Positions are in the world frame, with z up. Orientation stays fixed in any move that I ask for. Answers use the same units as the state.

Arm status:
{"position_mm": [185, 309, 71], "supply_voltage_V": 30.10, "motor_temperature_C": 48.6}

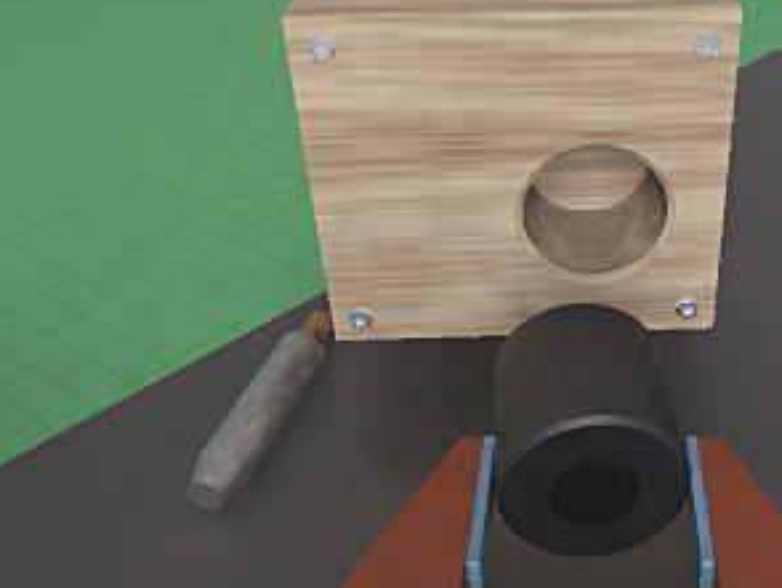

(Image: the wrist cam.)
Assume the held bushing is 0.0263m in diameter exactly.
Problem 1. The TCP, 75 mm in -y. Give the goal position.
[185, 234, 71]
